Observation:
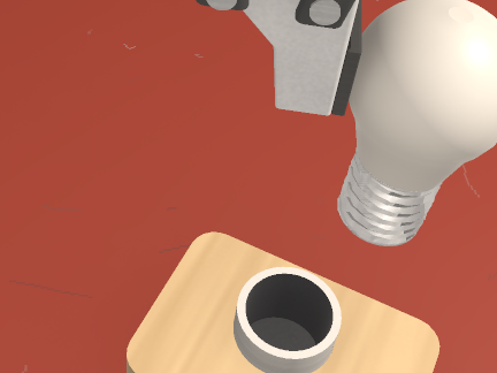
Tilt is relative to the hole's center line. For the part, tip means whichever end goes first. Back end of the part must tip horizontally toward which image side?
Left
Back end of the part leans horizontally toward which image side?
Right
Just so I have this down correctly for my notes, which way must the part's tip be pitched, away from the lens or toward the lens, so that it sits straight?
Away
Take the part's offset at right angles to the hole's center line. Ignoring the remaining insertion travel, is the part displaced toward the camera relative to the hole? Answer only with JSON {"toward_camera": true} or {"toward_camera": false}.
{"toward_camera": false}
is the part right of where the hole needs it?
yes
